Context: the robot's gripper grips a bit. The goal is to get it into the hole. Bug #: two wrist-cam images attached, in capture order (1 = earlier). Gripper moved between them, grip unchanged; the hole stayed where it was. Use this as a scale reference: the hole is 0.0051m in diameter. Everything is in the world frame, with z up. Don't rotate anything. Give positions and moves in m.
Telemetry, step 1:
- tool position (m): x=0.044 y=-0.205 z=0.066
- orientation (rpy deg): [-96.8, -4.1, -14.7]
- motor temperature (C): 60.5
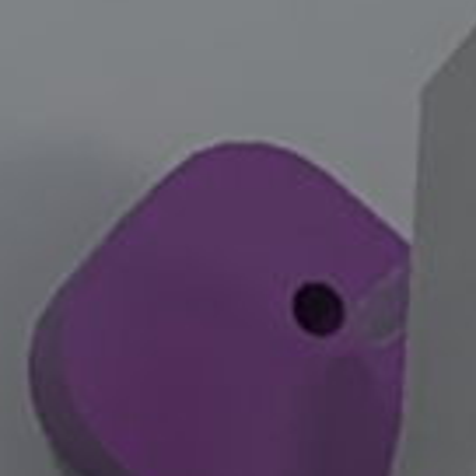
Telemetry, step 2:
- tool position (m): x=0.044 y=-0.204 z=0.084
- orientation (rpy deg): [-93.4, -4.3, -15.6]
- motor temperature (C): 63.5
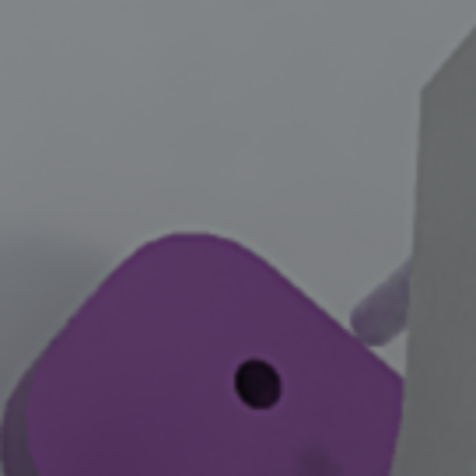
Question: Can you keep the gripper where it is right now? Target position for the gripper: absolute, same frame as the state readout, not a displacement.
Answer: x=0.044 y=-0.204 z=0.084
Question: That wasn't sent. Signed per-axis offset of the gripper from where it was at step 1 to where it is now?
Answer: x=0.000 y=0.001 z=0.018
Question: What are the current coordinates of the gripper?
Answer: x=0.044 y=-0.204 z=0.084
